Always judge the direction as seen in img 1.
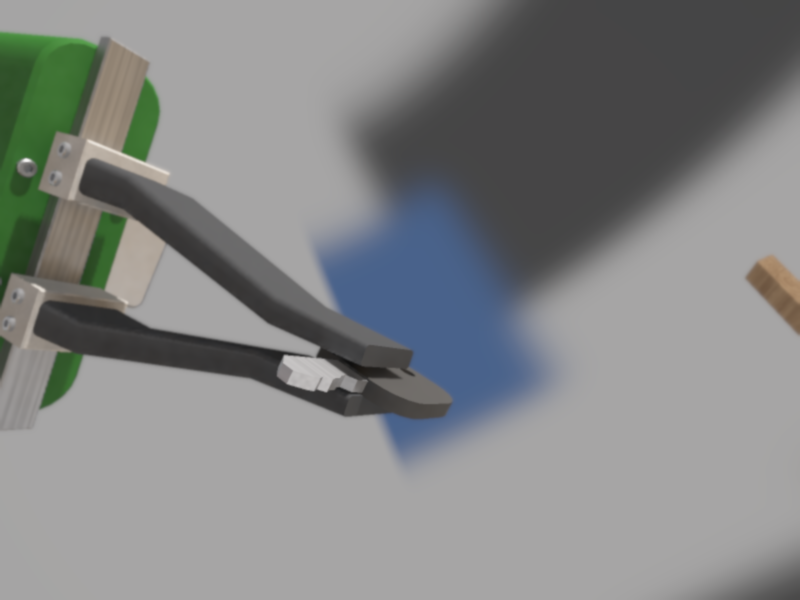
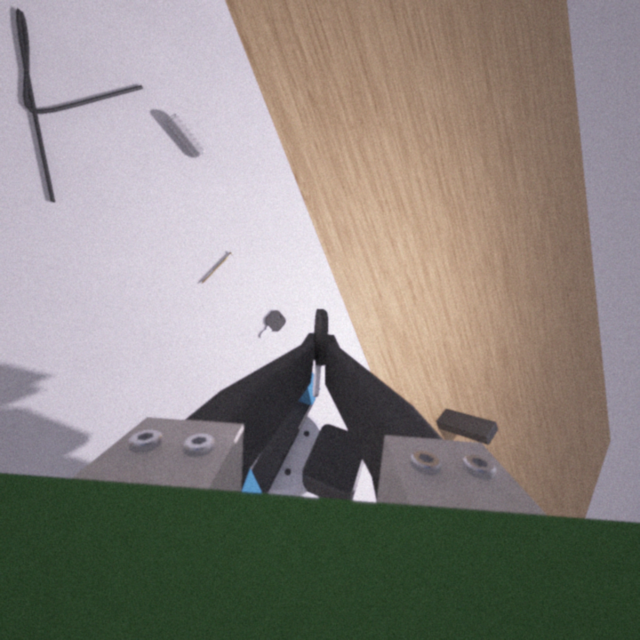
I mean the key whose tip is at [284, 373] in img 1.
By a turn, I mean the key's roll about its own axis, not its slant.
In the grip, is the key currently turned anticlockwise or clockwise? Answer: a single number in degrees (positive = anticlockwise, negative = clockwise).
-9.0
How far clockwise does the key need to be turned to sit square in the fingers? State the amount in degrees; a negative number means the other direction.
-9.0
